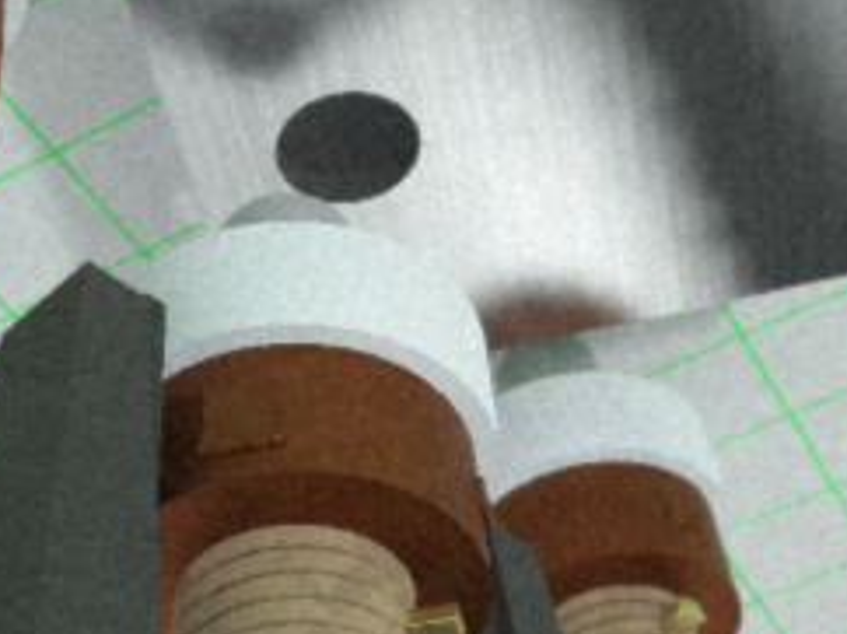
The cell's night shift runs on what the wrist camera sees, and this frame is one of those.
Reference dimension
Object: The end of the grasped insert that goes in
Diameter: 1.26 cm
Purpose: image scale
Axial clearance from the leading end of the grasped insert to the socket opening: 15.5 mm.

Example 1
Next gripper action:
Swing the grasped insert's tail end 3° to the right and 2° away from the viewer, pivoting on its leading end. Move the grasped insert 7.0 mm to the right and 3.2 mm away from the viewer. Then slide it straight in.
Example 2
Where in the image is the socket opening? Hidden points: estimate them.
(348, 148)
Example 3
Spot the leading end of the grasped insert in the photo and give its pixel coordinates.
(285, 244)
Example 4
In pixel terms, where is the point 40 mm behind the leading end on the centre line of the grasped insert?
(294, 606)
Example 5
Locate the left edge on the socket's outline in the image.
(275, 158)
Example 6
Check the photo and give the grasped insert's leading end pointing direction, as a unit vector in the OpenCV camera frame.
[-0.04, -0.61, 0.79]
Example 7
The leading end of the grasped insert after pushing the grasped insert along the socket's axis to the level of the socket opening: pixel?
(273, 133)
